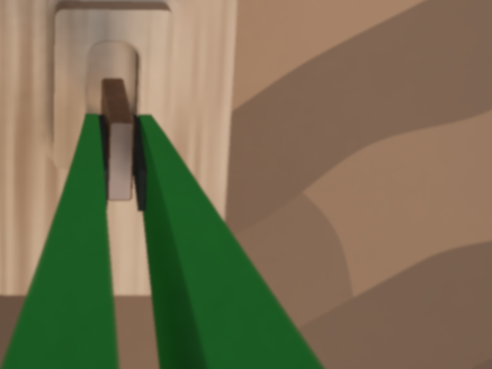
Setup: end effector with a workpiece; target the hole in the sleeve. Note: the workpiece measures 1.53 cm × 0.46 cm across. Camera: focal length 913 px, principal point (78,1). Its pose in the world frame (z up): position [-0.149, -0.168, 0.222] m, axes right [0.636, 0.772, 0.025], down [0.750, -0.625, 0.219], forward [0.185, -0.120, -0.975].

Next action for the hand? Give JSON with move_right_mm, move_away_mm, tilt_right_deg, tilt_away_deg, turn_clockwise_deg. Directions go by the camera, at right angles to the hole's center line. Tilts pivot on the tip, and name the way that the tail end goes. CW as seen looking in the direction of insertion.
{"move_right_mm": 1.1, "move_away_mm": -1.6, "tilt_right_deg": 0, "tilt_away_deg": 0, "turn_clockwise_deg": 0}
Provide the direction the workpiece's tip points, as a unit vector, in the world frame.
[0.00, 0.00, -1.00]
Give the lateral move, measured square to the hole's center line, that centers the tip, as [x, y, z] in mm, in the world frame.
[-0.8, 1.7, 0.0]
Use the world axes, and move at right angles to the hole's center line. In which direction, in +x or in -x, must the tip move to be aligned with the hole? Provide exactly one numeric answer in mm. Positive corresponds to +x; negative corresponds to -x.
-0.8
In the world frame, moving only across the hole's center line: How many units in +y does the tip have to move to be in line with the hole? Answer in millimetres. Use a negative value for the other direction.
1.7
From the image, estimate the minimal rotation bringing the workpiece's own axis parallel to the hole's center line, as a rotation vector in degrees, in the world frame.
[0, 0, 0]
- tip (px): (111,113)
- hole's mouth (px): (113,91)
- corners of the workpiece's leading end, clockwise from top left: (101,77), (123,77), (121,148), (99,147)
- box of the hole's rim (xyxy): [87, 42, 139, 138]
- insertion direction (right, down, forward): [-0.03, -0.22, 0.98]
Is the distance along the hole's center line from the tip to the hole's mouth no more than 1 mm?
no
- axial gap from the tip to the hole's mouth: 9.0 mm
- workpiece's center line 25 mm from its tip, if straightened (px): (120,160)
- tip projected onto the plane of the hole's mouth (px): (109,98)
